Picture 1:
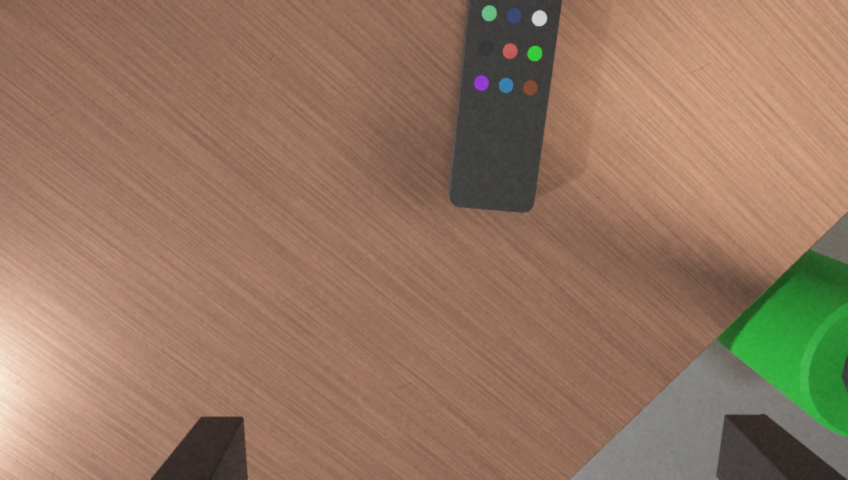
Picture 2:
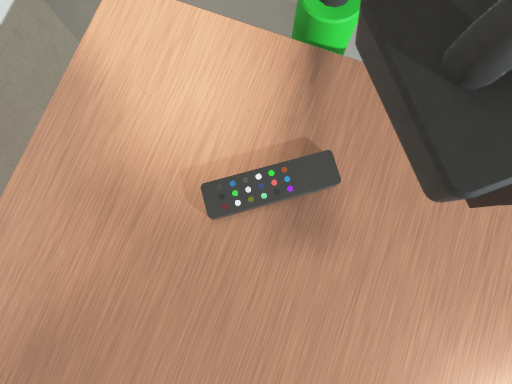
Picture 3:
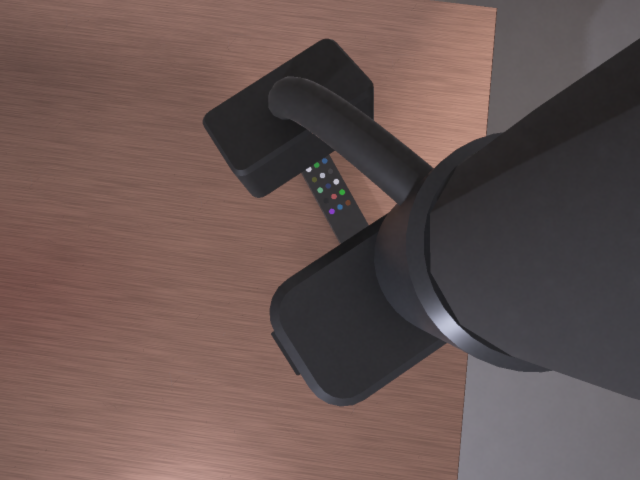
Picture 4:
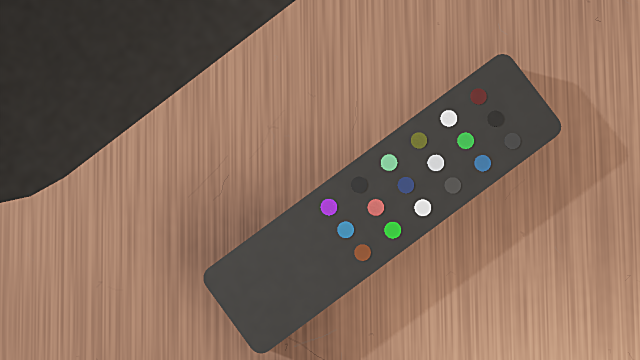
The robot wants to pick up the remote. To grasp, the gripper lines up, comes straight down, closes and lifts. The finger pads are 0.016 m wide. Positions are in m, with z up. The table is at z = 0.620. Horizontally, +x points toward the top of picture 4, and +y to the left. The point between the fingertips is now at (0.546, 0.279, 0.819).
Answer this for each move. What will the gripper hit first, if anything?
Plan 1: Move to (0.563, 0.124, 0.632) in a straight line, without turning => The remote
